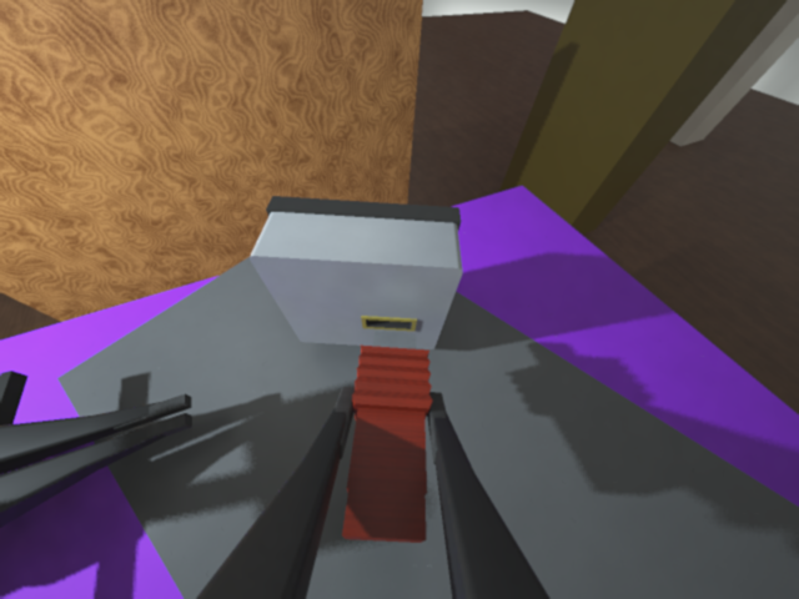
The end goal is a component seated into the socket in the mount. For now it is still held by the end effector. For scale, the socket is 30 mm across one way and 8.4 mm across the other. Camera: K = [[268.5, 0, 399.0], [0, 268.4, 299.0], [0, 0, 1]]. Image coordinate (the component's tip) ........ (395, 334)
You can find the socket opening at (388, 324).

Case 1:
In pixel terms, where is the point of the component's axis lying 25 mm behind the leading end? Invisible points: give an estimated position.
(393, 369)
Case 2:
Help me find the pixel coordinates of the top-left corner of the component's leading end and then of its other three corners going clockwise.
(375, 330), (415, 333), (414, 337), (375, 335)
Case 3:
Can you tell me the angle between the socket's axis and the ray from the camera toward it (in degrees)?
61.6
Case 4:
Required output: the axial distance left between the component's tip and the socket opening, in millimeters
13.1
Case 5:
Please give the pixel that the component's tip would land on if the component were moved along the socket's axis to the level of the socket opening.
(396, 316)
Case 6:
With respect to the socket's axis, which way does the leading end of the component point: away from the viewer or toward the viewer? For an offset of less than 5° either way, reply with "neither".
away
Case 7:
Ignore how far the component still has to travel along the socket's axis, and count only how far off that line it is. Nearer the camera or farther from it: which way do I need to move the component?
Farther from it.
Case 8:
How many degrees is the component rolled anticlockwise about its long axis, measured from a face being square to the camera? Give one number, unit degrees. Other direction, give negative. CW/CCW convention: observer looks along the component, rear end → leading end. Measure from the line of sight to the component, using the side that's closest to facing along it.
-1.6
